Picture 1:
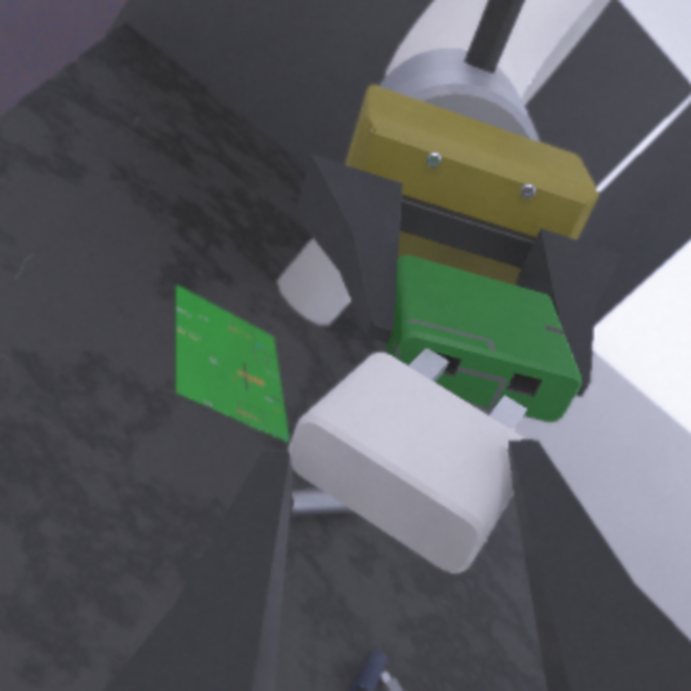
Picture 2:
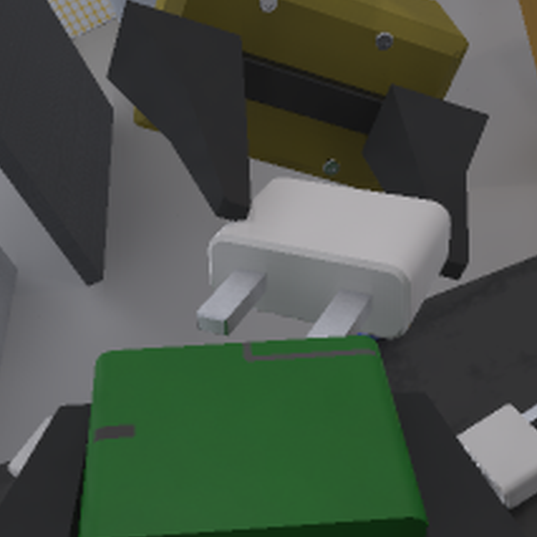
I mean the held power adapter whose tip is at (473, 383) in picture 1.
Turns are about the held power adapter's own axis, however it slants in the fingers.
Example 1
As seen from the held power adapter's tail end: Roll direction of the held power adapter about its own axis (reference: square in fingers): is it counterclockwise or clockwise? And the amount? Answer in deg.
Clockwise, 23.5°

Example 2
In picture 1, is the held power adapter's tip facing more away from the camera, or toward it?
Away
